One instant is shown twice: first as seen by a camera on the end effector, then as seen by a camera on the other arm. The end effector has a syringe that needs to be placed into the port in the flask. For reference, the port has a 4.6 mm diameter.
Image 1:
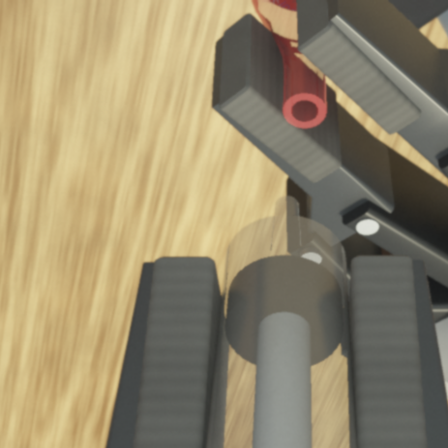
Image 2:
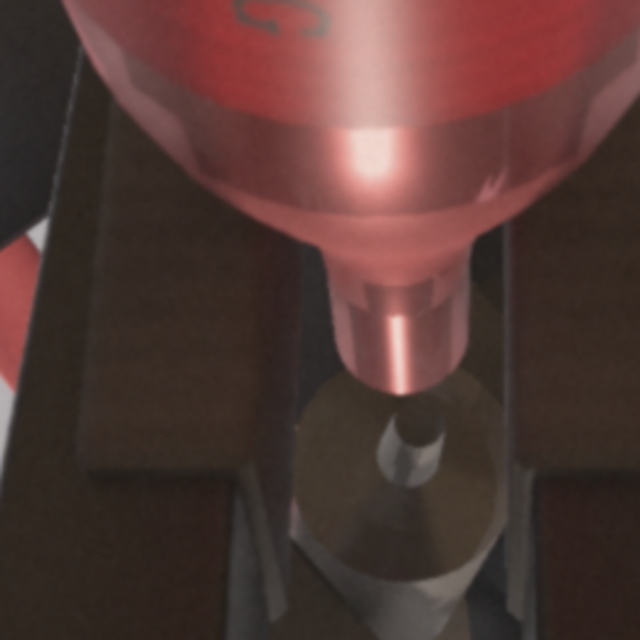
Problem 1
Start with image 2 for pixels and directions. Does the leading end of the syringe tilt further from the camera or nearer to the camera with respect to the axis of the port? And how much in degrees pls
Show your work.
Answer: Leading end at (419, 422)
50 mm back along its center line: (374, 556)
If it were straight, that would be at (427, 614)
The difference has a component of 59.2 px further from the camera
At about 11.45 px/mm, that's 59.2 / 11.45 = 5.2 mm
Its tail end leans asin(5.2 / 50) = 6° that way, so its leading end points nearer to the camera
Answer: Nearer, 6°

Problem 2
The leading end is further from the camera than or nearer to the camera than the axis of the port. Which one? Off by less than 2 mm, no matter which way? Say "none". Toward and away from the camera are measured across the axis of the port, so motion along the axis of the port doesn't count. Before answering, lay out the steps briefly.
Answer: Image 2: leading end at (419, 422), port at (401, 330)
Image 1: leading end at (286, 205), port at (304, 111)
Let g be the gap along the axis, d the offset away from image 2's camera, and s the offset to the right in image 2
s ≈ 0.8 mm
In image 2 it looks 6.1 mm out along the axis: 0.37 g - 0.93 d + 0.01 s = 6.1
In image 1 it looks 13.7 mm out along the axis: 0.62 g - 0.62 d + 0.48 s = 13.7
Solving: g = 24.8 mm, d = 3.3 mm
Answer: Further
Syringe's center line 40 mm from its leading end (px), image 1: (282, 417)
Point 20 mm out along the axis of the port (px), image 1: (304, 193)
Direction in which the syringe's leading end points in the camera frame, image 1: [-0.01, -0.68, 0.74]
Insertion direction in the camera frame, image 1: [-0.01, -0.77, 0.64]
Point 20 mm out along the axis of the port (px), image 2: (408, 446)
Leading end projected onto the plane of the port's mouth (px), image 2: (413, 277)
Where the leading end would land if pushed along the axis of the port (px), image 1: (289, 101)

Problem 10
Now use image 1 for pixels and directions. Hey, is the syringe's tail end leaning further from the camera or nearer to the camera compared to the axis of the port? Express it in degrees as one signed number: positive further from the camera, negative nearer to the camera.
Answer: -8

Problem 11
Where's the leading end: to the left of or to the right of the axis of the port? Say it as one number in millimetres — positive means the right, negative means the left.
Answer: -2.6

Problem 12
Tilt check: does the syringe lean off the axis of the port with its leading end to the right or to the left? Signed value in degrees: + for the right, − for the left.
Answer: 0
